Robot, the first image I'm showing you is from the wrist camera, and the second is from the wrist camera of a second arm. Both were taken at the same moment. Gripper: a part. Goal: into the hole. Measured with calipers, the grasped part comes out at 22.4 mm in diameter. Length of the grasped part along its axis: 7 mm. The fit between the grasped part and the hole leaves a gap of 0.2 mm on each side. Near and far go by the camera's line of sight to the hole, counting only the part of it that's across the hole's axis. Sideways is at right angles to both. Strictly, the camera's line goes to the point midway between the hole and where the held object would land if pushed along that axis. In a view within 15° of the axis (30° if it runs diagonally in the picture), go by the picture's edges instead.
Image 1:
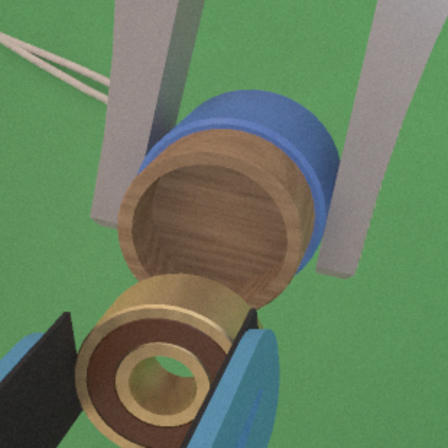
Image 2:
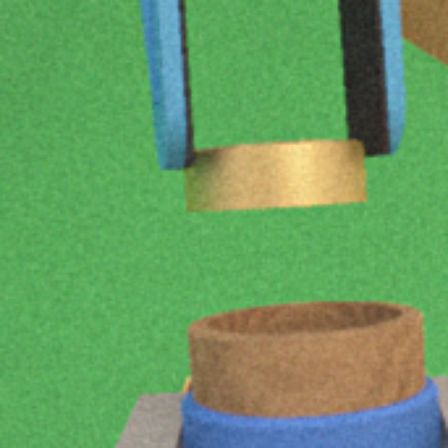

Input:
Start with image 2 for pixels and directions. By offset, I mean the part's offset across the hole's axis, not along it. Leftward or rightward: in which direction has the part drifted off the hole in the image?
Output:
Leftward
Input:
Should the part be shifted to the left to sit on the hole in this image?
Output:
No
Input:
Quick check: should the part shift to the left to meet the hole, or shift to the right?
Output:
It should shift to the right.
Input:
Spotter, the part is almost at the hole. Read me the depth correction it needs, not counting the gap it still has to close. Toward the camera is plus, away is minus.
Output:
+9.2 mm
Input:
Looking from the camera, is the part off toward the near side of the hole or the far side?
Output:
Far side
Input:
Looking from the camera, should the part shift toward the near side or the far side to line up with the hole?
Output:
Near side
